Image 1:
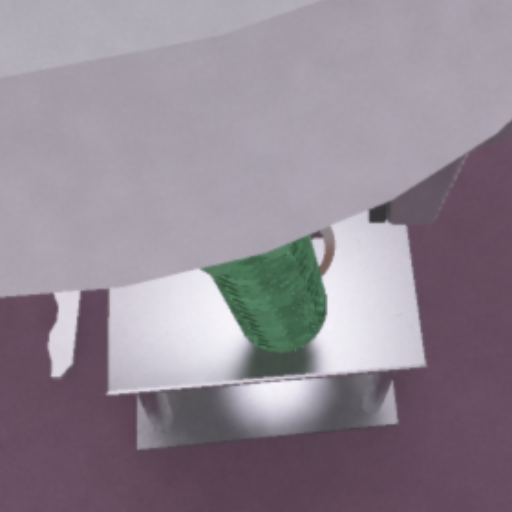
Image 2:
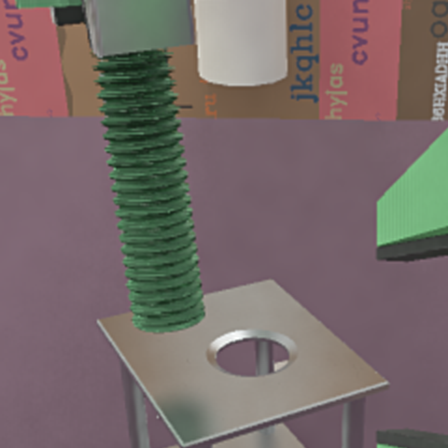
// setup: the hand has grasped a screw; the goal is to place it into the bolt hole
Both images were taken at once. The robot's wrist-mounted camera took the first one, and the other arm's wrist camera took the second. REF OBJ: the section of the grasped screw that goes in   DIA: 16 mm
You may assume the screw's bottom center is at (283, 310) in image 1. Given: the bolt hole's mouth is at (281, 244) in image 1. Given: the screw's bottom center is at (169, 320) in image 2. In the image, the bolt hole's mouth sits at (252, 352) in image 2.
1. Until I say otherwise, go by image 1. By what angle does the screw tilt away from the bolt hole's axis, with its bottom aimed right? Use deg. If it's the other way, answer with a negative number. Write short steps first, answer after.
Bottom at (283, 310)
20 mm back along its center line: (265, 267)
If it were straight, that would be at (285, 265)
The difference has a component of 19.9 px left
At about 6.54 px/mm, that's 19.9 / 6.54 = 3.0 mm
Its top leans asin(3.0 / 20) = 9° that way, so its bottom points right
Answer: 9
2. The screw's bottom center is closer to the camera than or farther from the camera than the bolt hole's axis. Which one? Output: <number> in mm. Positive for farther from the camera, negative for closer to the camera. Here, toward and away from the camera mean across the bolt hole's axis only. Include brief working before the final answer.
Image 1: bottom at (283, 310), bolt hole at (281, 244)
Image 2: bottom at (169, 320), bolt hole at (252, 352)
Let g be the gap along the axis, d the offset away from image 1's camera, and s the offset to the right in image 1
s ≈ 1.0 mm
In image 1 it looks -11.6 mm out along the axis: 0.41 g + 0.91 d - 0.01 s = -11.6
In image 2 it looks 7.6 mm out along the axis: 0.86 g + 0.16 d - 0.49 s = 7.6
Solving: g = 12.9 mm, d = -18.5 mm
Answer: -18.5
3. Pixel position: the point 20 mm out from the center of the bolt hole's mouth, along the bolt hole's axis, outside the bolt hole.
(282, 197)
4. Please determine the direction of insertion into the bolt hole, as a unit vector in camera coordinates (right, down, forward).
[-0.16, 0.44, 0.88]
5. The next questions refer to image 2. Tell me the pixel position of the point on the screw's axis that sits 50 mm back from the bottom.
(135, 77)
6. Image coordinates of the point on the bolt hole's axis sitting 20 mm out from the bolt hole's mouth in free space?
(249, 273)
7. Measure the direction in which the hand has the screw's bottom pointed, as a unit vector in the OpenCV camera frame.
[0.06, 0.92, 0.39]
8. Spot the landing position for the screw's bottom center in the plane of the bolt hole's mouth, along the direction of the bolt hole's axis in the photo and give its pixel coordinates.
(174, 370)
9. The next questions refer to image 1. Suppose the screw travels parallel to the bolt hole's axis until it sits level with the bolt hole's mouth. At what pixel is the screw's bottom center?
(282, 335)
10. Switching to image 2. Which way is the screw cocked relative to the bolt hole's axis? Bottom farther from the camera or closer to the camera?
closer
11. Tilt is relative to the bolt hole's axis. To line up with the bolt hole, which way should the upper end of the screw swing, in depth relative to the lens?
Toward the lens
